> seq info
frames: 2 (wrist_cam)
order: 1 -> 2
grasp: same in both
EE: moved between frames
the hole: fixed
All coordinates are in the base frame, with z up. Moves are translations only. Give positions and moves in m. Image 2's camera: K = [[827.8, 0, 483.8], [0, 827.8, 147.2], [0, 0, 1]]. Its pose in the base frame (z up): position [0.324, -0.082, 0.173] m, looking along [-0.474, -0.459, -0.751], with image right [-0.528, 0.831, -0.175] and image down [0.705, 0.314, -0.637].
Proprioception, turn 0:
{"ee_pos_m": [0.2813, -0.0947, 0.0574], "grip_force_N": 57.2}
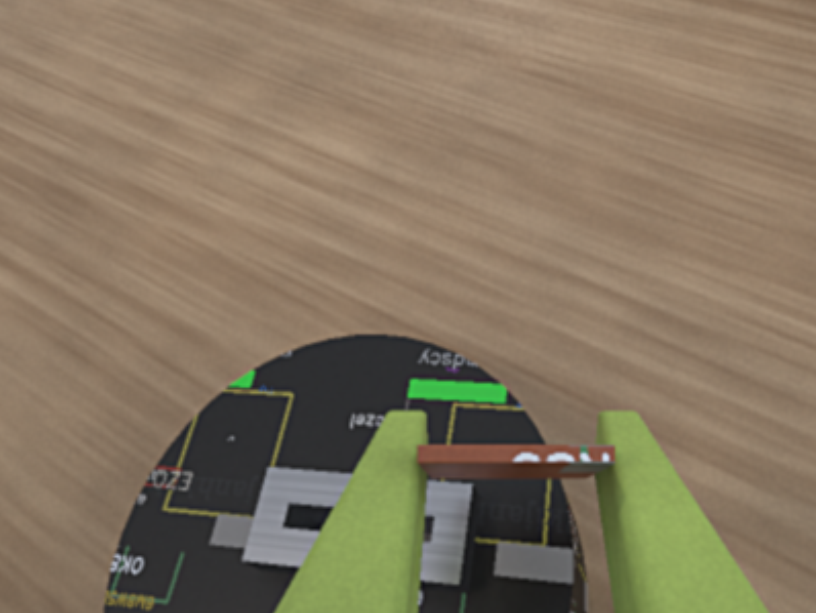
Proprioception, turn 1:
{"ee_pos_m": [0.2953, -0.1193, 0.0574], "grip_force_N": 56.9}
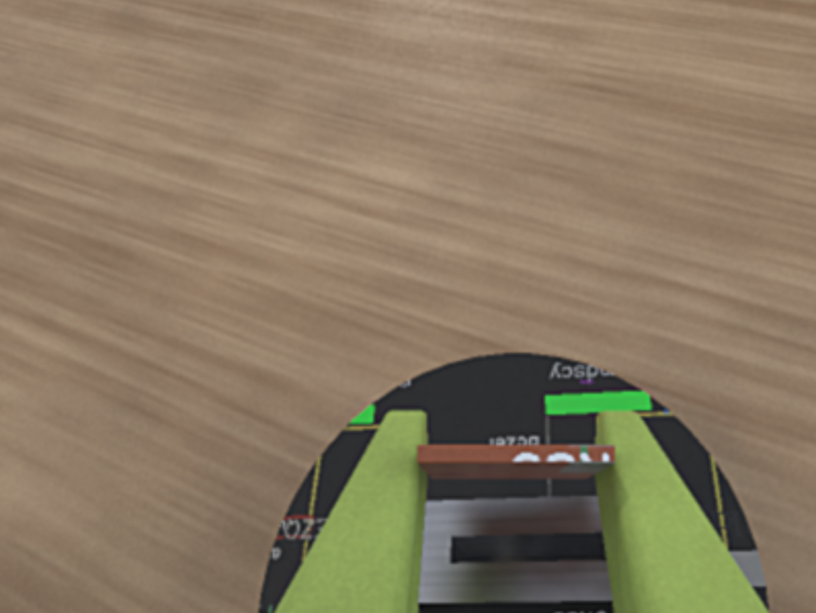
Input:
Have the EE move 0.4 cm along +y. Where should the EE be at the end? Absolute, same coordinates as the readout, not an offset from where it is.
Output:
[0.2953, -0.1153, 0.0574]
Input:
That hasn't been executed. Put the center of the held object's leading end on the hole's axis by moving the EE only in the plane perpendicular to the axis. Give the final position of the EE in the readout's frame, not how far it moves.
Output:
[0.3018, -0.1128, 0.0574]
